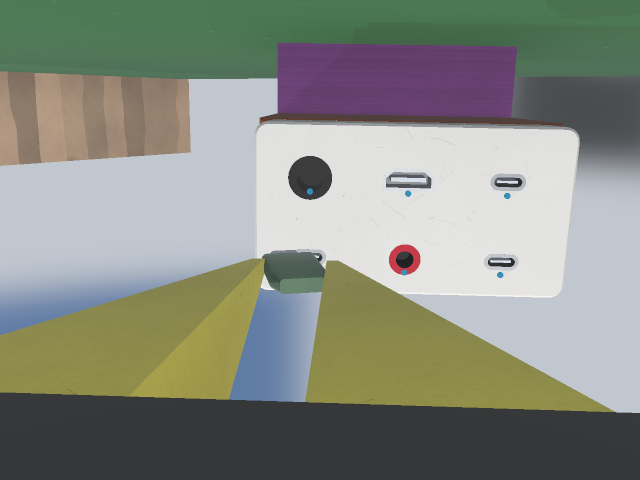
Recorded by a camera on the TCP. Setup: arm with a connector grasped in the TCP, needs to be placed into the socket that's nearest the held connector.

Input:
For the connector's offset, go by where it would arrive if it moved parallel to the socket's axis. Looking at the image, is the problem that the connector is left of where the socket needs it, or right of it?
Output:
It's left of it.

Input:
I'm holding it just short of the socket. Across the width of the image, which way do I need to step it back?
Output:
To the right.

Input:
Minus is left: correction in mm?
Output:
6 mm

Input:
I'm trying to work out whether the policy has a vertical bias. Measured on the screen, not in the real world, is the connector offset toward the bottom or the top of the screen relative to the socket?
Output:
Top

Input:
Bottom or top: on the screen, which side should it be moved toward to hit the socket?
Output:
bottom

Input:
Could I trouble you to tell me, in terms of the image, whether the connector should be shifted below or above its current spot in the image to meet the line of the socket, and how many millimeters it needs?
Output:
Below, 7 mm

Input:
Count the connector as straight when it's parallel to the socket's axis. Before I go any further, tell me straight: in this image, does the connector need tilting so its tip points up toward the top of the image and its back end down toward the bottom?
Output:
No

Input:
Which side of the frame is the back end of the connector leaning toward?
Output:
Right

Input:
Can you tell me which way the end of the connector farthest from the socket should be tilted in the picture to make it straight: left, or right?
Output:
Left

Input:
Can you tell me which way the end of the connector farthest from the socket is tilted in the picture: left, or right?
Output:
Right
